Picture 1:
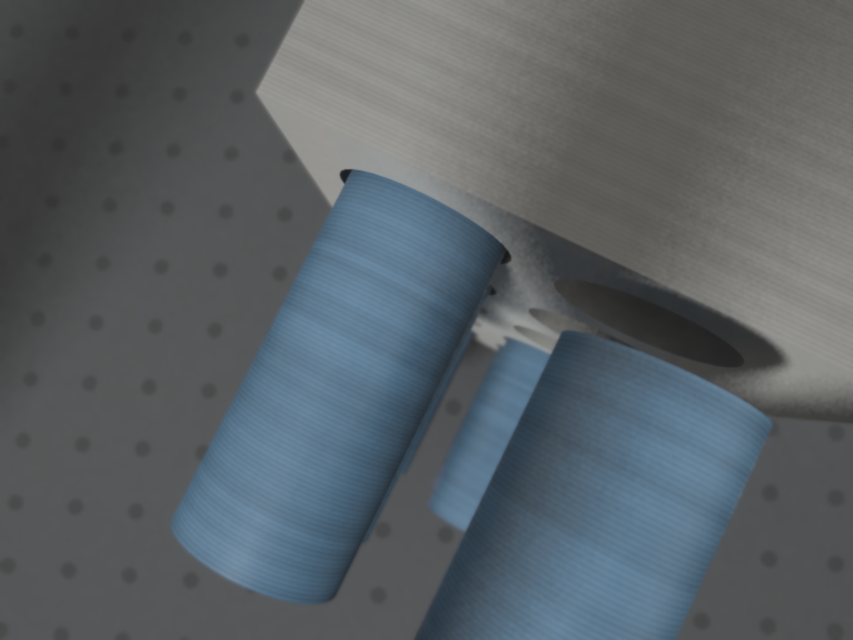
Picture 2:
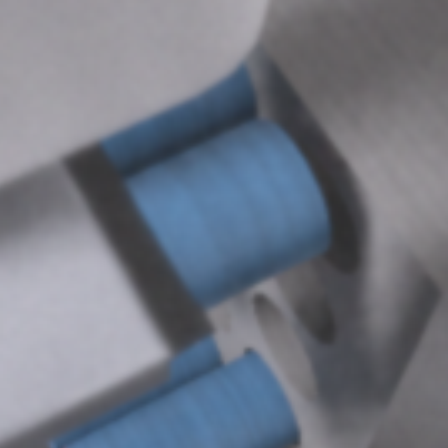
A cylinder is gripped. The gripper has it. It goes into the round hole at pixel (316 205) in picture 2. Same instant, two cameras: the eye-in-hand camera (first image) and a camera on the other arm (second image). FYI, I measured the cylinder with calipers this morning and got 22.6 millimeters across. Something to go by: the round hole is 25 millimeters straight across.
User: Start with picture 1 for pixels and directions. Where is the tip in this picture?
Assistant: (660, 378)
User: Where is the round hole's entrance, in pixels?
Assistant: (644, 323)
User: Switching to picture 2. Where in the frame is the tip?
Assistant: (288, 185)
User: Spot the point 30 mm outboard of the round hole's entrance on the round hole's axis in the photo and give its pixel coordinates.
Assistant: (157, 284)
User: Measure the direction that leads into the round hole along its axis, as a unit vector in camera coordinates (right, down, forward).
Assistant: [0.89, -0.40, 0.23]
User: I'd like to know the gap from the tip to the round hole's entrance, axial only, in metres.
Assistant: 0.0076
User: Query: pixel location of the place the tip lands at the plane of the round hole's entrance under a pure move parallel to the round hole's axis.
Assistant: (330, 165)
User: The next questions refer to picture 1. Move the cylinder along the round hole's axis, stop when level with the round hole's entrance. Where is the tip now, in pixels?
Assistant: (690, 314)
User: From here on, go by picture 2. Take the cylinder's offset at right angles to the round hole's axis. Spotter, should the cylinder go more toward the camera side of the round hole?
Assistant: No
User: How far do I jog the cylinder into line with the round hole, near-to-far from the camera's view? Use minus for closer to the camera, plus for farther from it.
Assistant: +14.0 mm
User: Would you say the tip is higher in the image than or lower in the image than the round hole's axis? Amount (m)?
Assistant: 0.0048 m higher
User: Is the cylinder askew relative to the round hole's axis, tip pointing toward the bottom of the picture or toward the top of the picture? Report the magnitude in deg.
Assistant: 0°
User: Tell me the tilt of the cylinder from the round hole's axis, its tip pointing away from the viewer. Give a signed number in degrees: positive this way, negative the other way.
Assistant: 0
